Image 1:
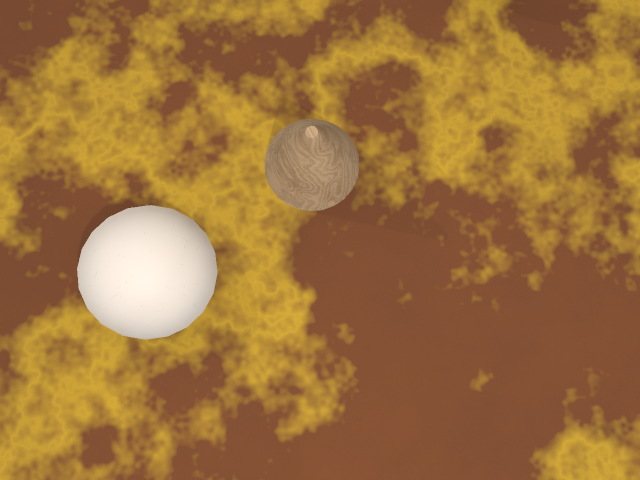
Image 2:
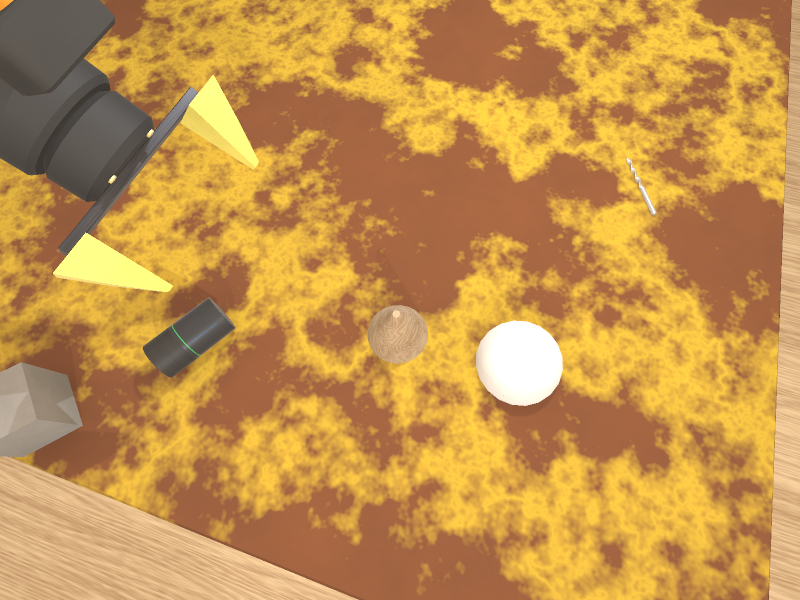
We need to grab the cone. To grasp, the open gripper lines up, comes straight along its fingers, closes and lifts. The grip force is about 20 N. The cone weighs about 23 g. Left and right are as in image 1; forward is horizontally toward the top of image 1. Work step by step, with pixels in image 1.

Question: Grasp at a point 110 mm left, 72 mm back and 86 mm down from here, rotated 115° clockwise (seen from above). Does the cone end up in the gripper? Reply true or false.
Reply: Open fingertips: (209, 174) and (404, 177)
Their height above the table: 21 mm
Way in: clear.
The fingers overlap it by 4 mm from their tips.
They meet a corner or a slope.
That's too steep for friction to hold.
Answer: false
